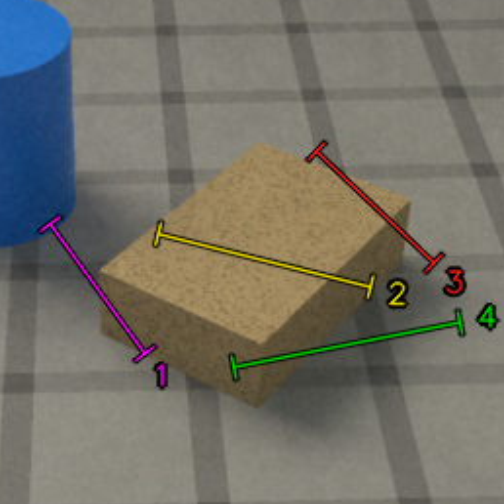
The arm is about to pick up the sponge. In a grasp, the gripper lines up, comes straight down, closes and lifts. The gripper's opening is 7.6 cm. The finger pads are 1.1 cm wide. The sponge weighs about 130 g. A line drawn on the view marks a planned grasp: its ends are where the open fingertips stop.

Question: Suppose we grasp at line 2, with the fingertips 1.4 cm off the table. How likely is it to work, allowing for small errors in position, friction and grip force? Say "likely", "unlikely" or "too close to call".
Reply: likely
